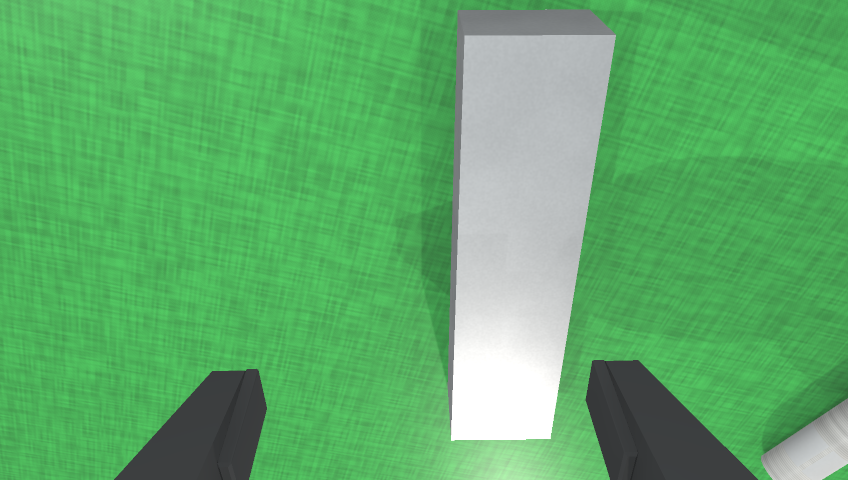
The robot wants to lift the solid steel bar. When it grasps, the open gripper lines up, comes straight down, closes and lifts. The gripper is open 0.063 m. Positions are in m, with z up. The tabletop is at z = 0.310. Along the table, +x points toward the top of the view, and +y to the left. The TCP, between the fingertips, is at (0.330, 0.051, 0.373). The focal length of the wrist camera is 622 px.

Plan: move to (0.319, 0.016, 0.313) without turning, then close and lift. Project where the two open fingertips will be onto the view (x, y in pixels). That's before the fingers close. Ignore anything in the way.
(434, 259) and (654, 253)

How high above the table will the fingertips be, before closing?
0.003 m

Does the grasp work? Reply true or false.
true

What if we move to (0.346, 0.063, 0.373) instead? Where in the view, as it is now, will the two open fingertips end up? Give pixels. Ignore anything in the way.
(188, 328) and (537, 319)

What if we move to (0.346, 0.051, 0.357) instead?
(268, 276) and (580, 268)

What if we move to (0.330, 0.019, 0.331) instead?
(424, 262) and (675, 256)
